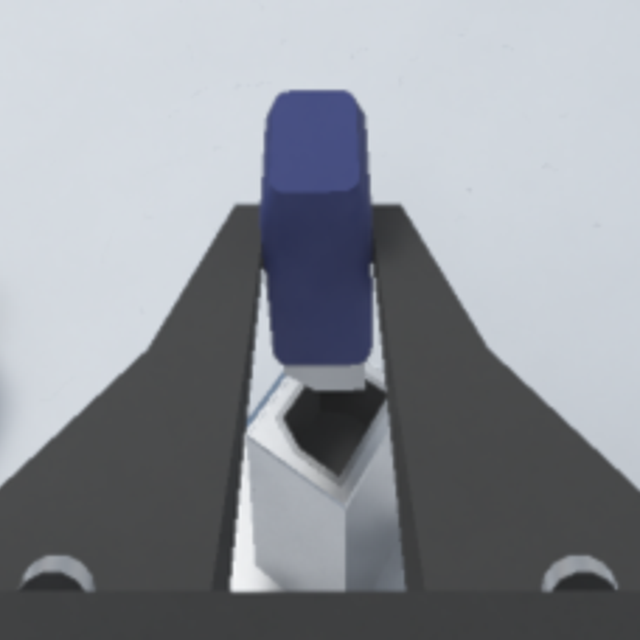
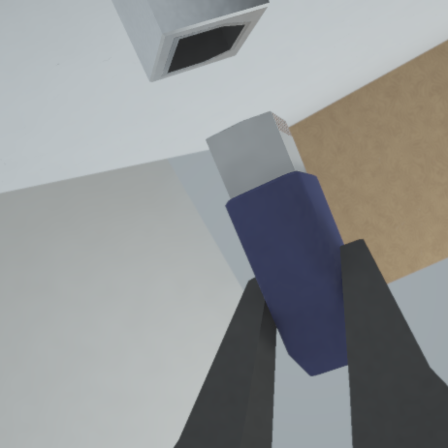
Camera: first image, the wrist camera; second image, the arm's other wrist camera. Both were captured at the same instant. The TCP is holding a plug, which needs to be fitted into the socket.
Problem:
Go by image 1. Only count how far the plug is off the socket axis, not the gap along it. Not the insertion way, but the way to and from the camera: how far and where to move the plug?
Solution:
0.9 mm closer to the camera

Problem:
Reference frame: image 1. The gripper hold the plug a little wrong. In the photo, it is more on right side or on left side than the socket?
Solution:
Left side

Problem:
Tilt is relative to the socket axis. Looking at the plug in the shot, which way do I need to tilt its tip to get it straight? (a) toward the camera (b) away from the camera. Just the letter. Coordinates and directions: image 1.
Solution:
a

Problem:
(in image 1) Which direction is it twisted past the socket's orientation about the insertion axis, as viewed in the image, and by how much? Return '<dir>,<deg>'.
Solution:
counterclockwise,34
